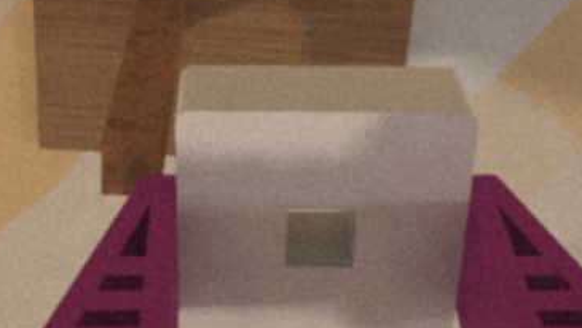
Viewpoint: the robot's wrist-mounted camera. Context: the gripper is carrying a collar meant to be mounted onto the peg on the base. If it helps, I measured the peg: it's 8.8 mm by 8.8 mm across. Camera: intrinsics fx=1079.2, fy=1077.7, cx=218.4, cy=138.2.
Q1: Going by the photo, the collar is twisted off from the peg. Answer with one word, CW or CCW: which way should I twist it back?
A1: CW
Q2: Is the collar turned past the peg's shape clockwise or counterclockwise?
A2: counterclockwise
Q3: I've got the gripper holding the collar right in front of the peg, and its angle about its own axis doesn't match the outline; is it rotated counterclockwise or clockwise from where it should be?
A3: It's rotated 2° counterclockwise from where it should be.
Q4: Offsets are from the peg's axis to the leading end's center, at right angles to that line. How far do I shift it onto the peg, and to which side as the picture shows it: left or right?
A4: 27 mm to the left
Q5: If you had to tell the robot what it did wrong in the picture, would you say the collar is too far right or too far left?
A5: I'd say it's too far right.
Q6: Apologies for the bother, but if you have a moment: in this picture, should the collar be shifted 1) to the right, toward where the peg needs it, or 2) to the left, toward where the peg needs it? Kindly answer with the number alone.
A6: 2
